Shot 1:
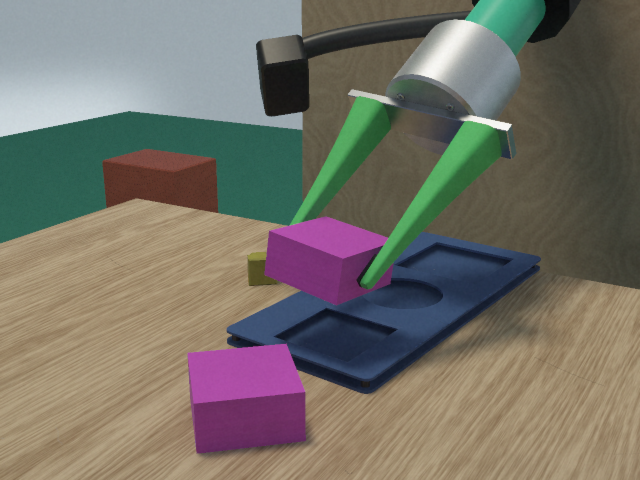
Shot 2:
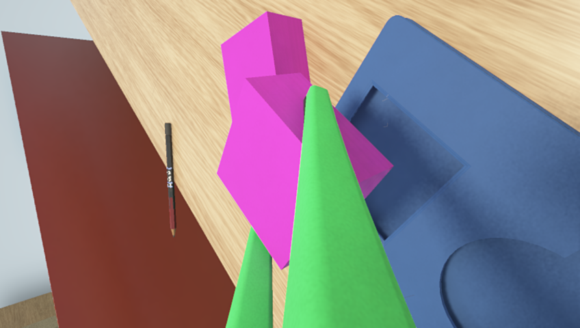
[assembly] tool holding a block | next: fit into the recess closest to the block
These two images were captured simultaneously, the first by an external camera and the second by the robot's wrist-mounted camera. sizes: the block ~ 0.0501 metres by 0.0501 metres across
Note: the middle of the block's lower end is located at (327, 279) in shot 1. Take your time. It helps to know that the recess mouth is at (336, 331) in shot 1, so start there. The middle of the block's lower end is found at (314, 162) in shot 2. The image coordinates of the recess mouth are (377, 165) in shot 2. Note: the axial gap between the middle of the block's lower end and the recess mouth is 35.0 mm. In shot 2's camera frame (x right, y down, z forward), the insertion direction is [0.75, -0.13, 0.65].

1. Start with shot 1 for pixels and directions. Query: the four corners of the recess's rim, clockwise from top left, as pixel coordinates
(273, 335), (326, 306), (398, 327), (347, 360)

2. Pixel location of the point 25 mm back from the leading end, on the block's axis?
(333, 237)

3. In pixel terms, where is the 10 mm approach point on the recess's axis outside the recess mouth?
(336, 315)

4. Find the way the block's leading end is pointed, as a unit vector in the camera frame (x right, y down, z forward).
[-0.12, 0.94, 0.32]

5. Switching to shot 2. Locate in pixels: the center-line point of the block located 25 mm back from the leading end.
(265, 179)

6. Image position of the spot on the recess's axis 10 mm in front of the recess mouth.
(364, 168)

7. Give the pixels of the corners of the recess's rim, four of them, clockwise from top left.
(371, 85), (463, 166), (383, 241), (319, 164)

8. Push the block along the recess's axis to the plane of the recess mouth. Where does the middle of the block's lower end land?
(364, 152)

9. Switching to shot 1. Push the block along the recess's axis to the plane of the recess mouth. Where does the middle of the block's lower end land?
(327, 336)

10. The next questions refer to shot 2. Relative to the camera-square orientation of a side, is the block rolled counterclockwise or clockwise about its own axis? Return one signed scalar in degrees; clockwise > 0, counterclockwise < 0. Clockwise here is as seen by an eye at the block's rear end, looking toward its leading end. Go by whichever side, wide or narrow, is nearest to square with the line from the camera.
-29

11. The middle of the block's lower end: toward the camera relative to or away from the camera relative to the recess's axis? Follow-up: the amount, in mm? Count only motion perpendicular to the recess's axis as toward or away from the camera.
away, 5.3 mm

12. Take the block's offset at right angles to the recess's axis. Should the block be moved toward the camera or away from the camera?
toward the camera

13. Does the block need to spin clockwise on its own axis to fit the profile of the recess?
no

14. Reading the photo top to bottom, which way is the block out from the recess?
Toward the top

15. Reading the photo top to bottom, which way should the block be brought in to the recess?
Toward the bottom

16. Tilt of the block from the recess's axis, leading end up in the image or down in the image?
up

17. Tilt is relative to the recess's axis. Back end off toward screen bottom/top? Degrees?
Toward screen bottom, 7°
